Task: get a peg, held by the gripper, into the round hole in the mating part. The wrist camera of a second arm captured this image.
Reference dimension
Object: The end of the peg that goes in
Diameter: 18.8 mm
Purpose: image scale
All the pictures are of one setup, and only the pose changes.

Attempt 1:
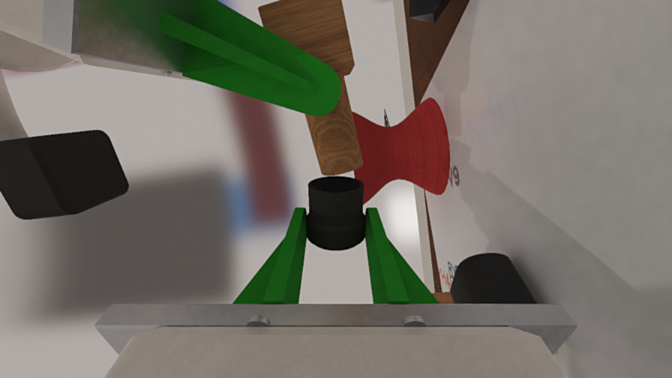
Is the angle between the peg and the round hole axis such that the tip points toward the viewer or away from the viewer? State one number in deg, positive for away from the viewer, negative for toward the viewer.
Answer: +0.3
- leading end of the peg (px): (342, 167)
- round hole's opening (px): (335, 183)
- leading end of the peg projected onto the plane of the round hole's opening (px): (342, 176)
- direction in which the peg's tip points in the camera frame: [0.24, 0.91, 0.32]
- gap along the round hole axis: 4 mm

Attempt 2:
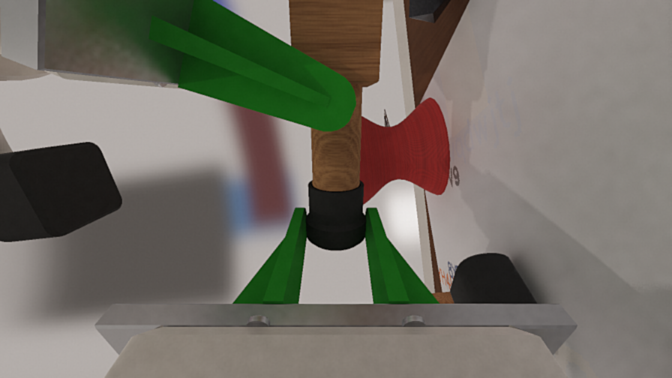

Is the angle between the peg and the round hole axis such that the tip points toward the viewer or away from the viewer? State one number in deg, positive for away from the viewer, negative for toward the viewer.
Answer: 0.0
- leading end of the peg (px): (336, 183)
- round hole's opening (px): (335, 183)
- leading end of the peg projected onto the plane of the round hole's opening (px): (336, 183)
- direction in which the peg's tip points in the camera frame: [0.00, 0.94, 0.33]
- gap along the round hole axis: 0 mm

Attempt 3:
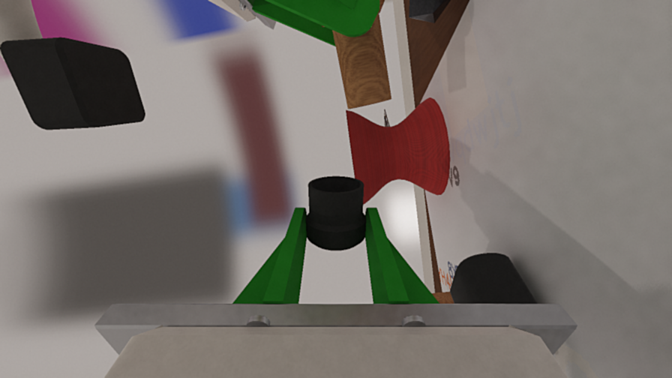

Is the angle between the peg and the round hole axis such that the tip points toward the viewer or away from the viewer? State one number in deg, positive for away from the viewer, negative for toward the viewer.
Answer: -3.3
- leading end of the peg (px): (369, 104)
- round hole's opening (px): (335, 183)
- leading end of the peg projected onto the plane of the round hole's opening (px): (366, 172)
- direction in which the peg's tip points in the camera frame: [0.21, 0.94, 0.26]
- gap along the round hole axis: 30 mm

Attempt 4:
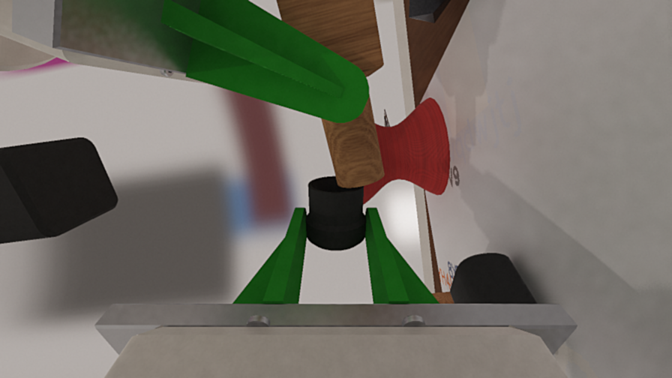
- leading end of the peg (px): (360, 178)
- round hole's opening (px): (335, 183)
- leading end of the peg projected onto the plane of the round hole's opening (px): (360, 184)
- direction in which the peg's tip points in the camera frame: [0.24, 0.92, 0.31]
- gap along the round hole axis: 2 mm

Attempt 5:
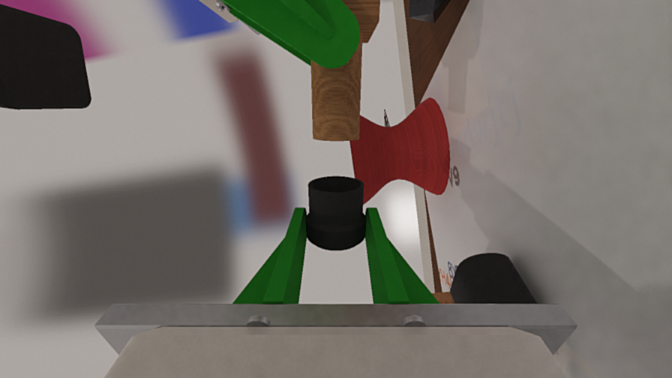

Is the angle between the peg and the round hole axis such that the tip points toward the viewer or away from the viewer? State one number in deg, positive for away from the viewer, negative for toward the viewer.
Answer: -0.6
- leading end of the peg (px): (335, 138)
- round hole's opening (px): (335, 183)
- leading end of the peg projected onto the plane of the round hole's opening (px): (335, 179)
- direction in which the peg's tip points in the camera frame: [-0.01, 0.95, 0.32]
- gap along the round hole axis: 17 mm

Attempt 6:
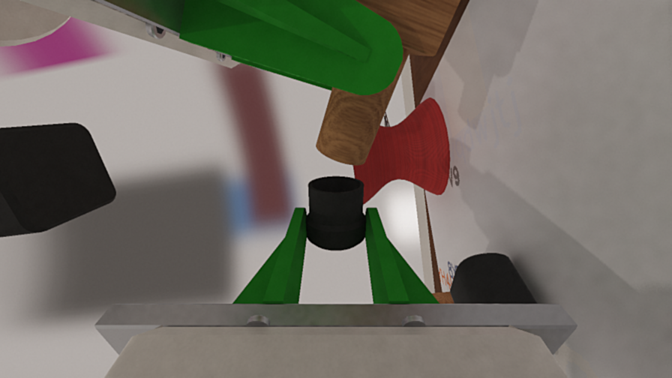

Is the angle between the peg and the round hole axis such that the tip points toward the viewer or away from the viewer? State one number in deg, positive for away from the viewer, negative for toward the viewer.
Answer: +10.5
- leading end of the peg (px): (340, 152)
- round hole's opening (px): (335, 183)
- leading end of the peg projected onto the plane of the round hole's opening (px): (340, 188)
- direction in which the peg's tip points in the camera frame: [-0.30, 0.83, 0.47]
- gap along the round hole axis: 14 mm

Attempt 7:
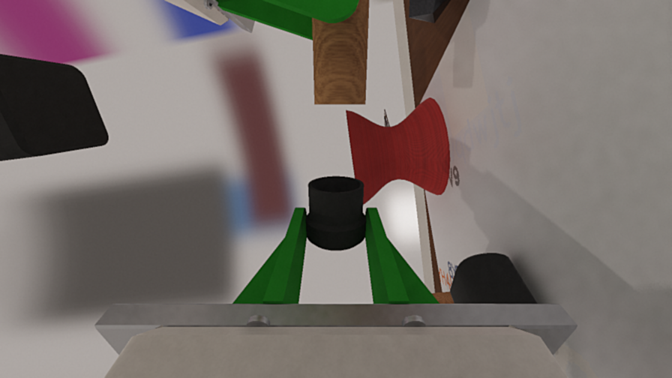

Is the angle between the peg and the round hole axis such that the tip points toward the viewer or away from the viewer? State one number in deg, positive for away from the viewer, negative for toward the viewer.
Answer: -0.7
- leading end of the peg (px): (339, 104)
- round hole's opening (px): (335, 183)
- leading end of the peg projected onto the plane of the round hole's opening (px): (339, 182)
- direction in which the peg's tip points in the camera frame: [0.00, 0.95, 0.32]
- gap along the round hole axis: 30 mm

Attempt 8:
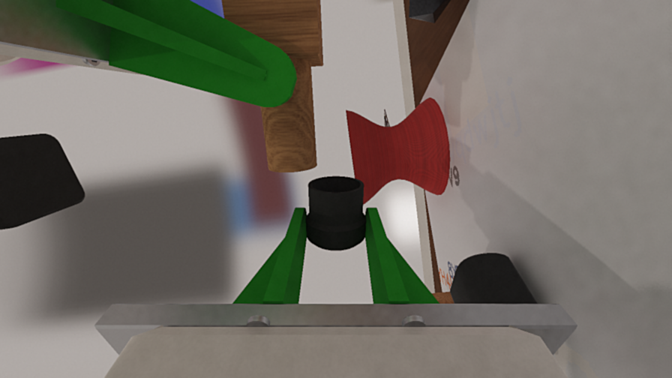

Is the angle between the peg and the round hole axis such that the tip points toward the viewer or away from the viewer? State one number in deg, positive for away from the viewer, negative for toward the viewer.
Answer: -0.4
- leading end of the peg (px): (293, 166)
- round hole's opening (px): (335, 183)
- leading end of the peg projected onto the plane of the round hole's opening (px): (294, 184)
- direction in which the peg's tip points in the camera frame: [0.03, 0.94, 0.33]
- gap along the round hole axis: 7 mm
